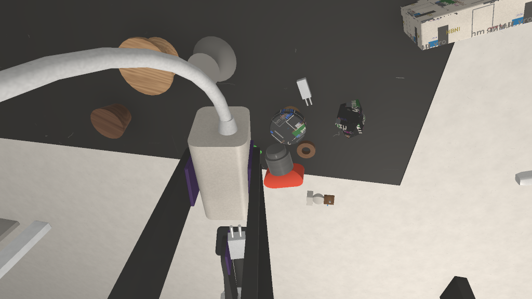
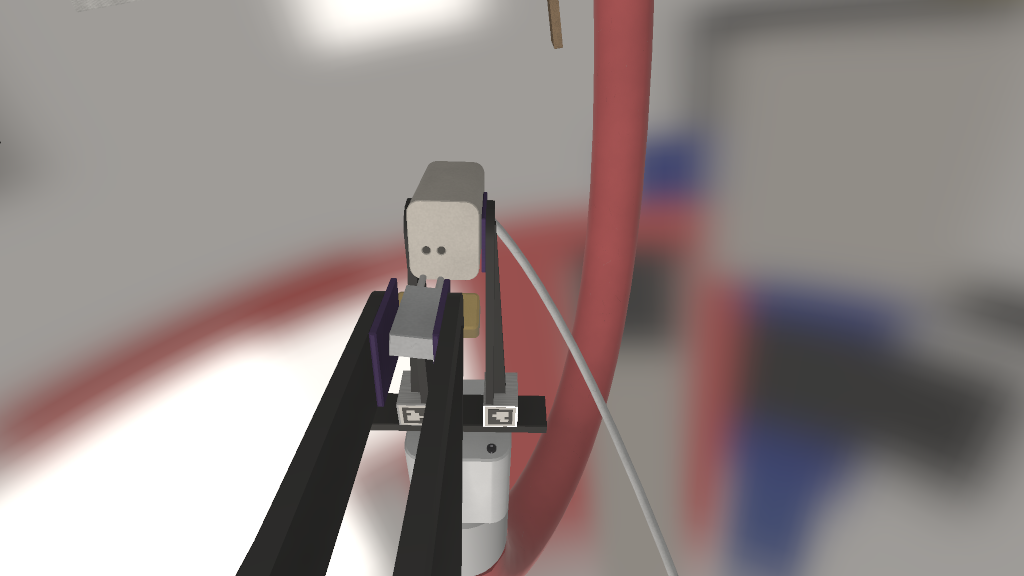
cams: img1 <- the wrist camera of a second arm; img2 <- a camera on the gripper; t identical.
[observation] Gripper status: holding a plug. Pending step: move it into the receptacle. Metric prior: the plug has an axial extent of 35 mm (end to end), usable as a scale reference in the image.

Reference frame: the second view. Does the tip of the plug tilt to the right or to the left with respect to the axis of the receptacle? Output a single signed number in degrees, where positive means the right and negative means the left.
0.0
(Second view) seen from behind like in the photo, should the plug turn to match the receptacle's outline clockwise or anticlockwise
anticlockwise
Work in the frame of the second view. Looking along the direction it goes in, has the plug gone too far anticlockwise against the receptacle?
No
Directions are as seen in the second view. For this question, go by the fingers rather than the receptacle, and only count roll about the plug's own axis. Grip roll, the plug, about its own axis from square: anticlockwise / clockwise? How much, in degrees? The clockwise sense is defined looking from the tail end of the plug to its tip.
clockwise, 6.2°
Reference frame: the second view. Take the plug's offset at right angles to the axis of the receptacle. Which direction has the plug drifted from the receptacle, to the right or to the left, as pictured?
It has drifted to the right.
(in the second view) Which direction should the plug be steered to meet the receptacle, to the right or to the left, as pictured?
It should be steered to the left.
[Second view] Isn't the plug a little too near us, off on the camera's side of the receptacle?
Yes
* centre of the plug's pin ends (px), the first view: (235, 226)
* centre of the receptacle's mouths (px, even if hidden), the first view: (236, 202)
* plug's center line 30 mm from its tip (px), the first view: (238, 250)
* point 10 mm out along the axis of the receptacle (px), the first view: (237, 213)
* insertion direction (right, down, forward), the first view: [0.00, -0.75, -0.66]
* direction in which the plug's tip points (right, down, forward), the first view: [0.00, -0.75, -0.66]
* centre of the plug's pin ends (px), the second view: (431, 278)
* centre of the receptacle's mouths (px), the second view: (433, 250)
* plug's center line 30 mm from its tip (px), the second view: (416, 335)
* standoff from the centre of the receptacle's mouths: 27.9 mm
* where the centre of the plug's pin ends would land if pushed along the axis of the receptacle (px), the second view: (442, 240)
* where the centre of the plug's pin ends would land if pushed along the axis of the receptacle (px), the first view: (231, 197)
